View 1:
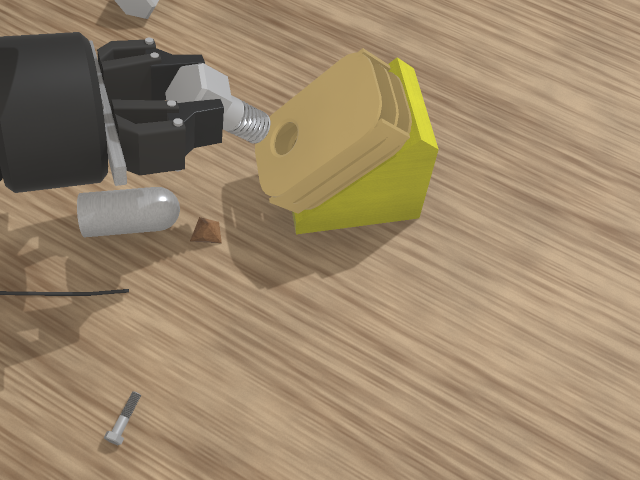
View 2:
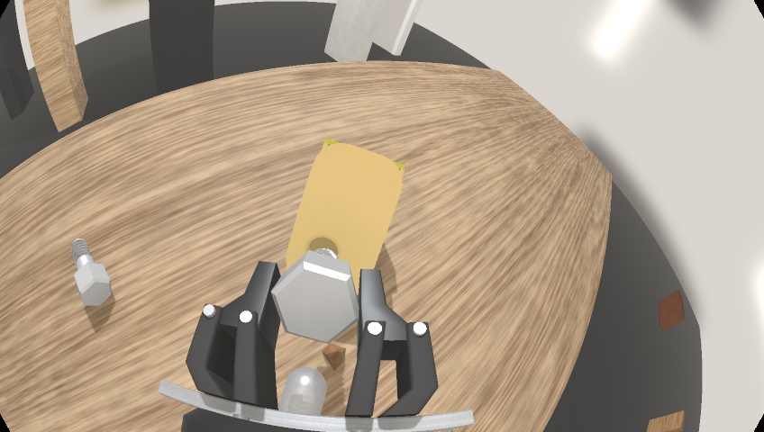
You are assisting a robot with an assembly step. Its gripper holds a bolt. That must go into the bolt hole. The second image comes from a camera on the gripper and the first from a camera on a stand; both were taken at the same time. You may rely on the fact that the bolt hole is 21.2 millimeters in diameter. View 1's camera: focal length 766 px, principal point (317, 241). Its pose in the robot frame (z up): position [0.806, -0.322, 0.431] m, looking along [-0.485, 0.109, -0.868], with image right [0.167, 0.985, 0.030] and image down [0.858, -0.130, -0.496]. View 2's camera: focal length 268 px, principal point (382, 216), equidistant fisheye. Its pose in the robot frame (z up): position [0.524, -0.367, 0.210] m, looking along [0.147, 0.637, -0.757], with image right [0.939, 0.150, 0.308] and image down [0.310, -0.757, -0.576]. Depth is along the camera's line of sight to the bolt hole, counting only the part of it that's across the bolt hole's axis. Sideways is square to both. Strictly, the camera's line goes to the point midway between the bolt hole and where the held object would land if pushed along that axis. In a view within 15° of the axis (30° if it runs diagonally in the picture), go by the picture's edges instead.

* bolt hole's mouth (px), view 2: (322, 253)
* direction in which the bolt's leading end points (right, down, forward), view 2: [-0.16, -0.11, 0.98]
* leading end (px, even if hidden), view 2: (323, 264)
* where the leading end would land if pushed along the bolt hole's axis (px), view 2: (326, 253)
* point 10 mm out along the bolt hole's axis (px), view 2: (320, 257)

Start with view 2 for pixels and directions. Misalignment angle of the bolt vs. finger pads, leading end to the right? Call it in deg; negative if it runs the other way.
-4
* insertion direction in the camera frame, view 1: [0.69, 0.25, 0.68]
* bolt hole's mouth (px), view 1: (284, 137)
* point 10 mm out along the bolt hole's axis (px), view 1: (272, 132)

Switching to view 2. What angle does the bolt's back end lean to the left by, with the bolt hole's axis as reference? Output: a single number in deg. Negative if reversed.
-2

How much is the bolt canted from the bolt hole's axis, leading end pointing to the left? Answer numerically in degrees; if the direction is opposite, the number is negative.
2

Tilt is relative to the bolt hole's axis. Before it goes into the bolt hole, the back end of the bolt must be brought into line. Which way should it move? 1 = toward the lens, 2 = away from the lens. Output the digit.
2

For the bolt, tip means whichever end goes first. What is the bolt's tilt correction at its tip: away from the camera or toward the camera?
The tip needs 3° toward the camera.
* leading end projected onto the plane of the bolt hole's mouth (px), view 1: (286, 140)
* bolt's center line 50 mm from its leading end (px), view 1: (195, 96)
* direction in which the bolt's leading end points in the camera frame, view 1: [0.64, 0.24, 0.73]
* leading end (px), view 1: (259, 128)
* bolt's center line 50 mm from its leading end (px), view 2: (317, 298)
